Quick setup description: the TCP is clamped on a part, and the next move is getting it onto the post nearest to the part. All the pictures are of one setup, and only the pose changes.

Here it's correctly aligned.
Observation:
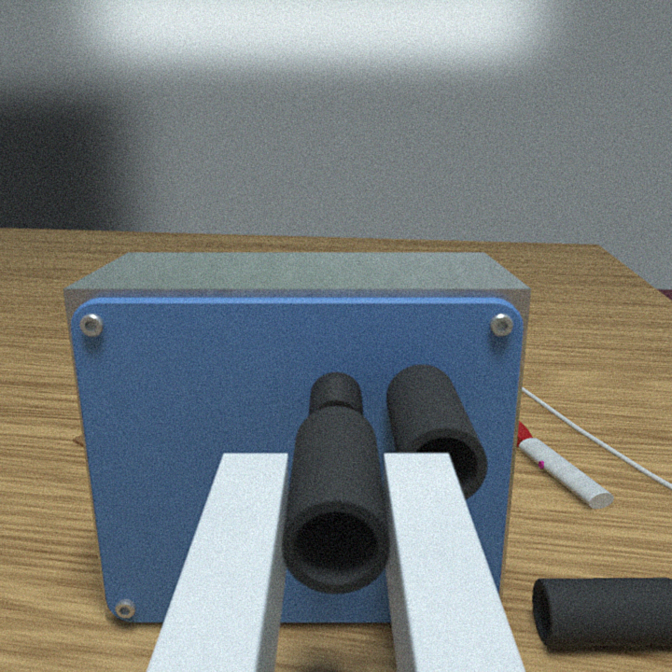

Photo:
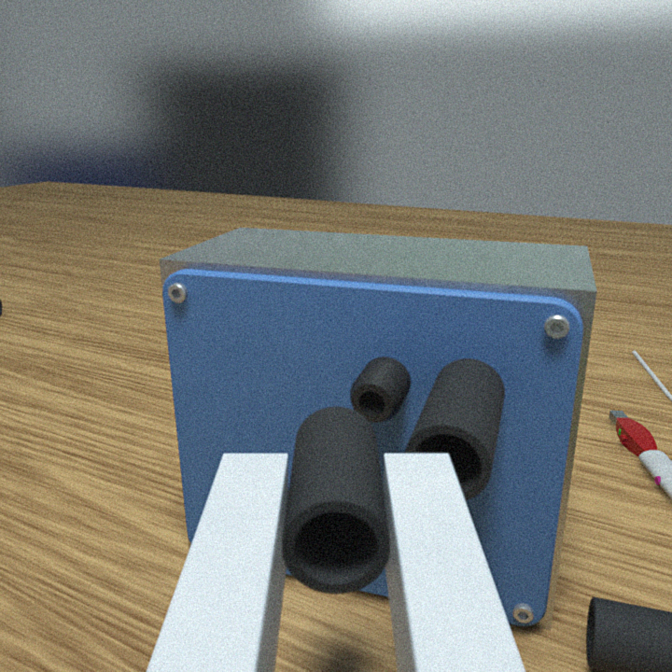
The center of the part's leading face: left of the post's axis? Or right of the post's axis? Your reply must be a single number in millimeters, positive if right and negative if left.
-2.5

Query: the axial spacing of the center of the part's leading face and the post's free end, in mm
18.2

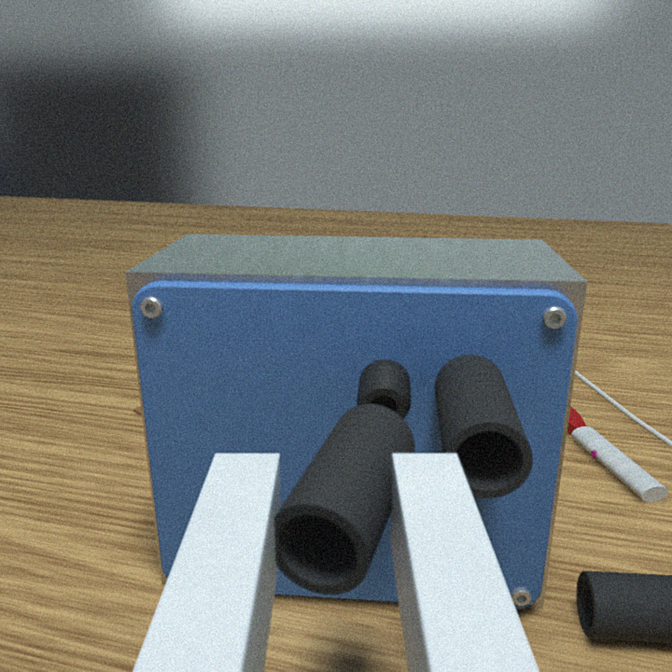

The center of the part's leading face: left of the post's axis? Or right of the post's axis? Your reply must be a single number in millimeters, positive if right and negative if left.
-1.5

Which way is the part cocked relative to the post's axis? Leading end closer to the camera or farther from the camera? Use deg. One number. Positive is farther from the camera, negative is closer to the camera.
-1

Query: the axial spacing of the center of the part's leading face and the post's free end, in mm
14.7

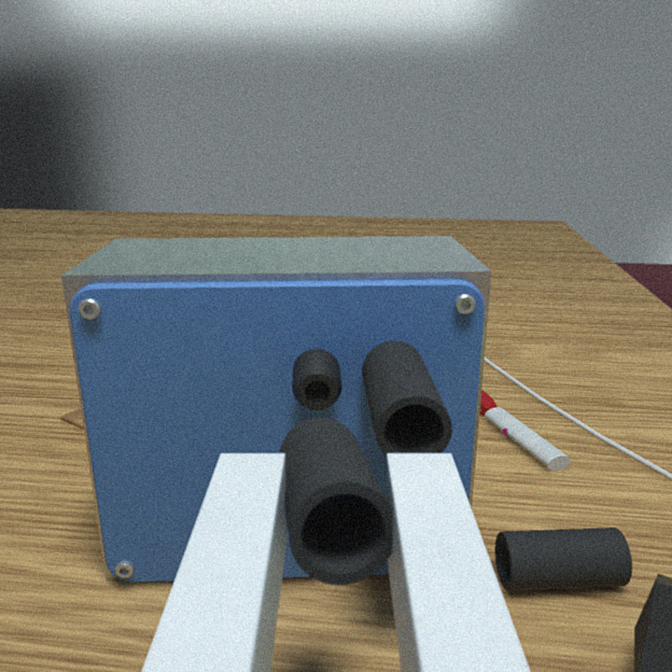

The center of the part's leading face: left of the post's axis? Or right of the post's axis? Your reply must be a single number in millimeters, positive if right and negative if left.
-0.2

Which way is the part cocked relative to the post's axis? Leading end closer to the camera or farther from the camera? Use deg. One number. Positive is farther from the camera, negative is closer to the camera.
10

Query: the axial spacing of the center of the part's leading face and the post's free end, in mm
26.7

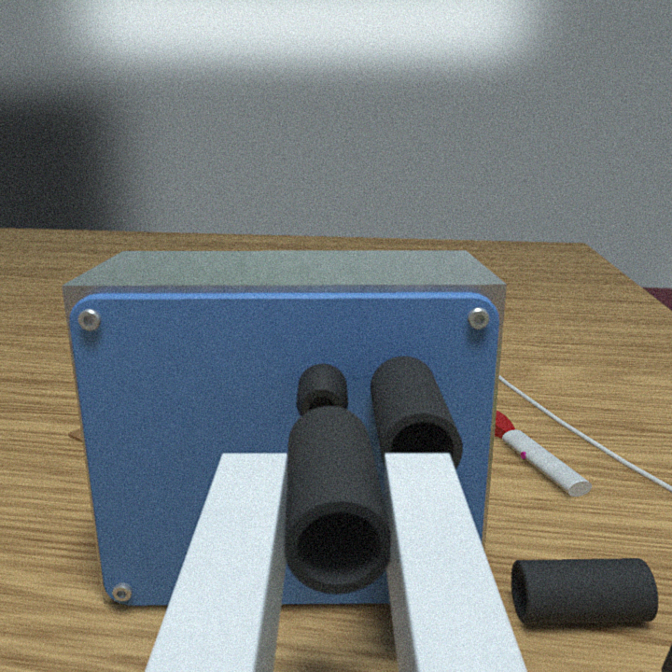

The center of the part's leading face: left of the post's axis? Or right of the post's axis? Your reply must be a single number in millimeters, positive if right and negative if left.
1.5

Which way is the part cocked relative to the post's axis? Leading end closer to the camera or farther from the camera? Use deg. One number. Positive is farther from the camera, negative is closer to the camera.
0

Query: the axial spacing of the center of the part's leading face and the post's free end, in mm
18.8

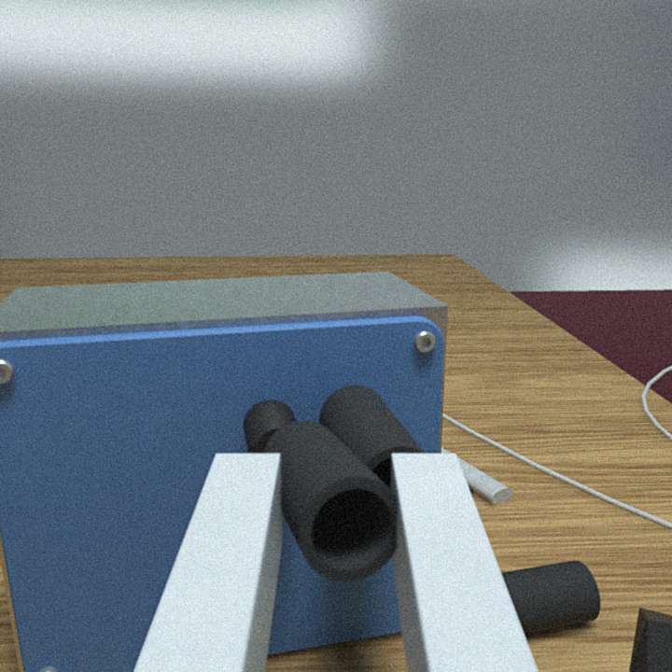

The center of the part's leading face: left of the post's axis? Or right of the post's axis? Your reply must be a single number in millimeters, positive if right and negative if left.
3.9

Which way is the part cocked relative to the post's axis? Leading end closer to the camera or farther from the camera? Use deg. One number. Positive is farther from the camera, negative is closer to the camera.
7

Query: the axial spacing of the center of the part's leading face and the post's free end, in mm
9.9

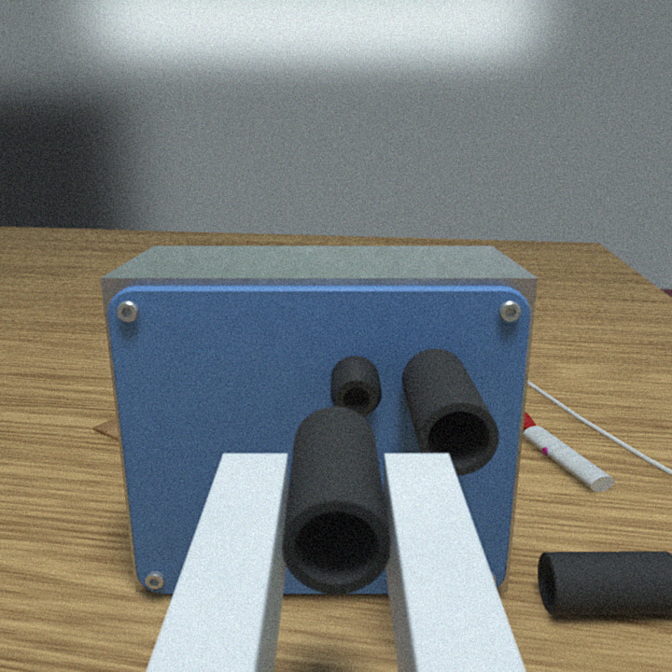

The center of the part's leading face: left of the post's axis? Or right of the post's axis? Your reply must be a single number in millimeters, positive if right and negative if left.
-5.0

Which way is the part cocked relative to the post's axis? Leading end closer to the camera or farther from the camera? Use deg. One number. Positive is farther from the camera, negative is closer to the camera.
0

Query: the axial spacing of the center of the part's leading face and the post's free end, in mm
21.6
